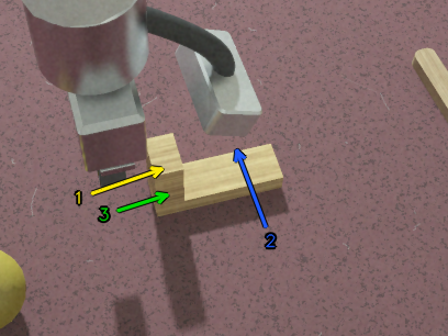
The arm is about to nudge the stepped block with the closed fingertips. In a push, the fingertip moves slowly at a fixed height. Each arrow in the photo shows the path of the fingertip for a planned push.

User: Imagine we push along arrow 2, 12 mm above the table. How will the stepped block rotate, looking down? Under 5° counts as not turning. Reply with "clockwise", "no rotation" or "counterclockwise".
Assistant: counterclockwise
